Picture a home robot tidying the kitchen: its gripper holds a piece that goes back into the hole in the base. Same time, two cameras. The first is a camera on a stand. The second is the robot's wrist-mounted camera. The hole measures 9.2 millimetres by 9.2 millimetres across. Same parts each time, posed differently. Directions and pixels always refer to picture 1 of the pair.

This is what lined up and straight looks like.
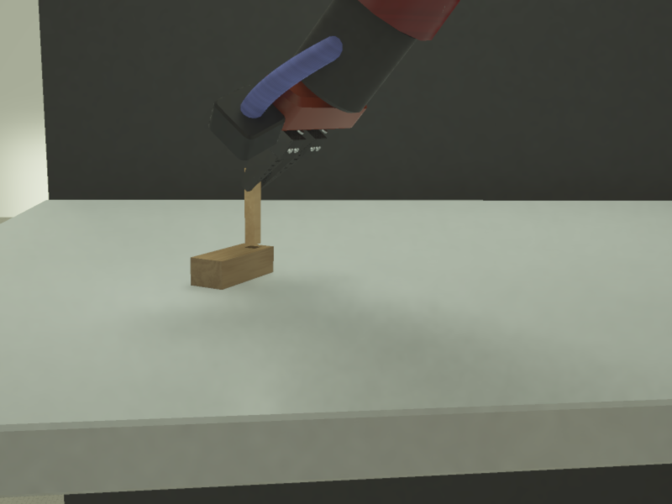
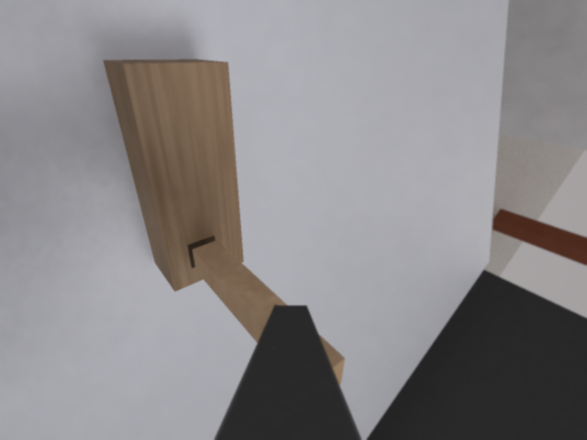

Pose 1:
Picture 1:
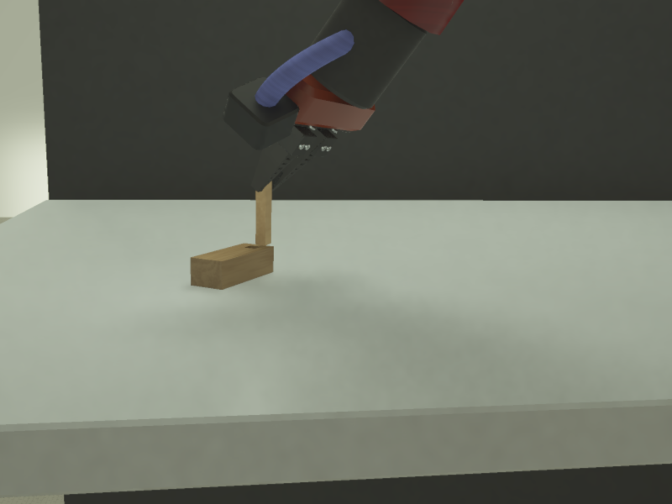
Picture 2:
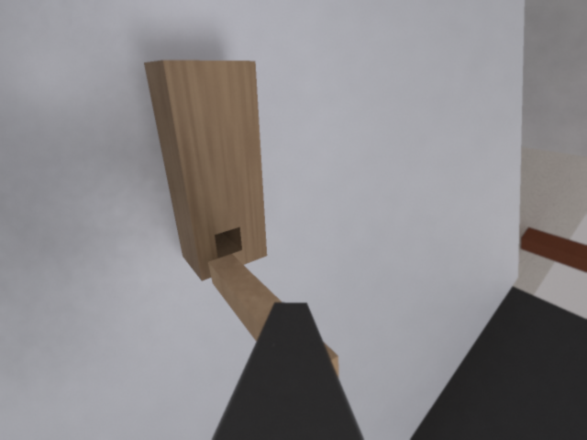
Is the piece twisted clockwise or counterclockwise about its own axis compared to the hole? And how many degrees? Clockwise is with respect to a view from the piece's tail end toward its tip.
1 degree counterclockwise

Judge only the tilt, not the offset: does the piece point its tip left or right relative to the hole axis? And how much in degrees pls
0 degrees

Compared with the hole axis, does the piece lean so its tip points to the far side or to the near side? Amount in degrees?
6 degrees to the far side

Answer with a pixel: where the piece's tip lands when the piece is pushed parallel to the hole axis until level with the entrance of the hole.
(263, 246)

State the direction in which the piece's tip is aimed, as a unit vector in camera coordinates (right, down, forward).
[-0.04, 0.96, 0.28]

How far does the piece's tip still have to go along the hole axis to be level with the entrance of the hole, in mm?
1.7 mm

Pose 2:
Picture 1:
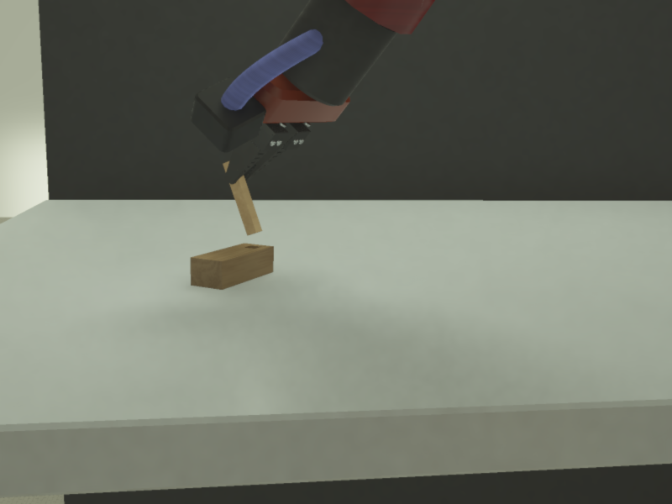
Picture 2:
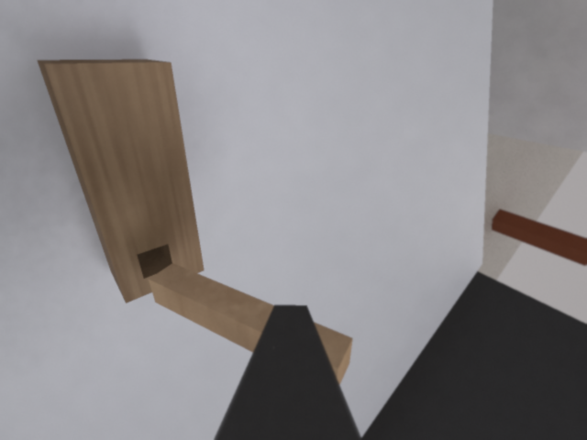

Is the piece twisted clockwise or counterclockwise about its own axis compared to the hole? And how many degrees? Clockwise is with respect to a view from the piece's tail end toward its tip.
0 degrees

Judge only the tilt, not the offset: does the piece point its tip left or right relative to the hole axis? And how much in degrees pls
19 degrees right

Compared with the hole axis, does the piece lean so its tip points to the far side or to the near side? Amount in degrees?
11 degrees to the near side

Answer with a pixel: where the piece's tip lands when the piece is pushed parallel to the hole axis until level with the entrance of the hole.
(254, 247)

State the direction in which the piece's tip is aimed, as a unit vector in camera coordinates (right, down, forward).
[0.32, 0.95, 0.04]

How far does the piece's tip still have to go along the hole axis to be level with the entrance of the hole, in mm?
10.2 mm

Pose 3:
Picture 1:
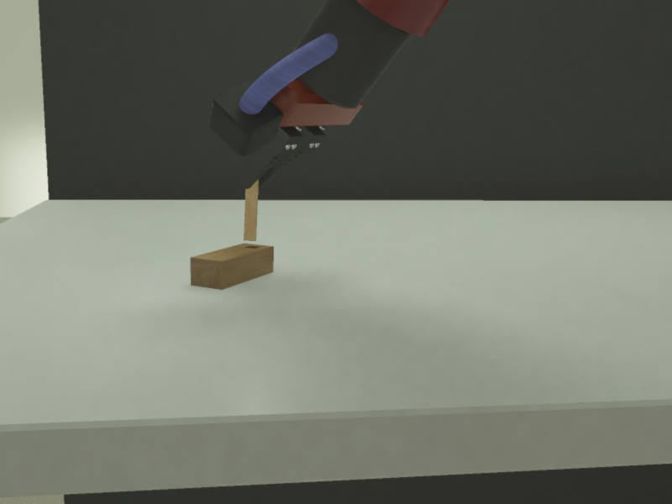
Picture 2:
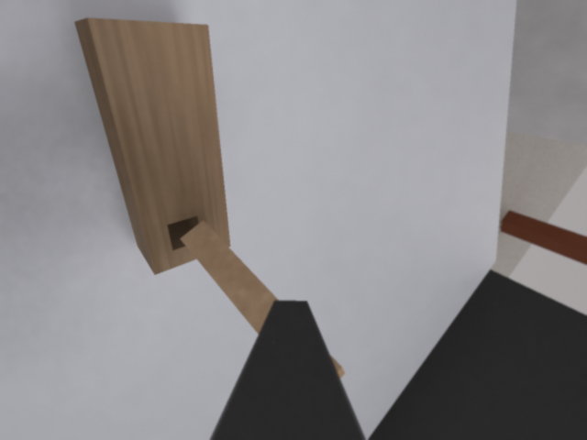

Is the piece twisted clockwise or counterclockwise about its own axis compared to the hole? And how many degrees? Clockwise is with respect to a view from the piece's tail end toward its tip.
26 degrees counterclockwise

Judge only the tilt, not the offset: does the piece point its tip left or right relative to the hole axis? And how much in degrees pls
2 degrees left

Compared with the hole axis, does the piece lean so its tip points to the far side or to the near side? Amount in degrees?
11 degrees to the near side

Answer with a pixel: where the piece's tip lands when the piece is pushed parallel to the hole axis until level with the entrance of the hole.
(249, 246)

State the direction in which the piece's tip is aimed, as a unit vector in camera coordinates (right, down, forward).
[-0.04, 1.00, -0.01]

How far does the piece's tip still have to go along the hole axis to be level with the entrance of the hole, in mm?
4.5 mm

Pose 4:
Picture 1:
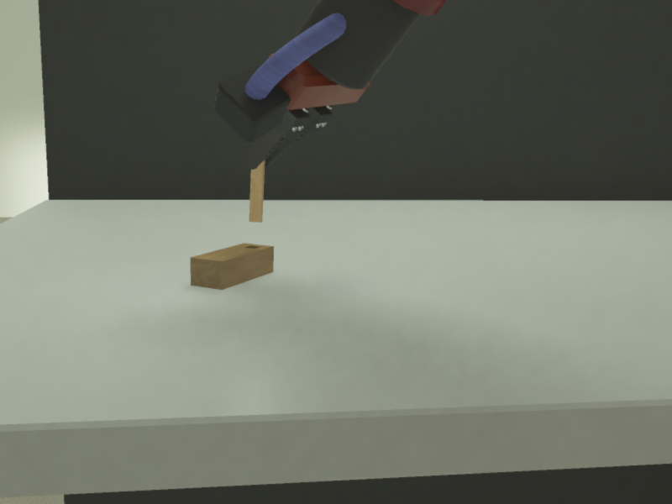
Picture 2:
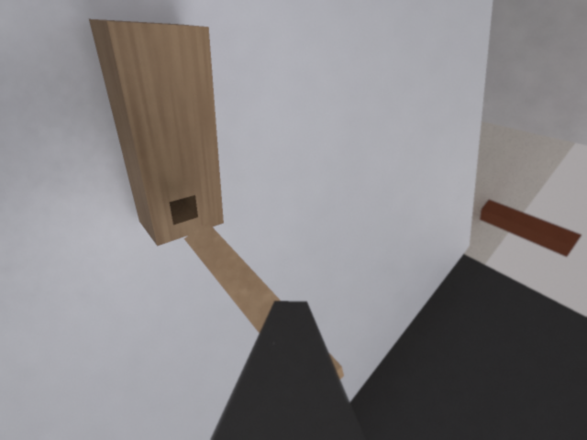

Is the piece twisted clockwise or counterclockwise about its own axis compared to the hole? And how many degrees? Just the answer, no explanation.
23 degrees counterclockwise

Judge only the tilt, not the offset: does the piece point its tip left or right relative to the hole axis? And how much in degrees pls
2 degrees left

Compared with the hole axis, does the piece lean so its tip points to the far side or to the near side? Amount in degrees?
5 degrees to the near side

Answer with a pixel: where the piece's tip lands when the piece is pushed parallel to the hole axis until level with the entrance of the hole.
(255, 247)

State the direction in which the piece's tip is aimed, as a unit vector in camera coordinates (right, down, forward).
[-0.05, 0.99, 0.09]

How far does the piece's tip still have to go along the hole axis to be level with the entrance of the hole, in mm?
18.9 mm
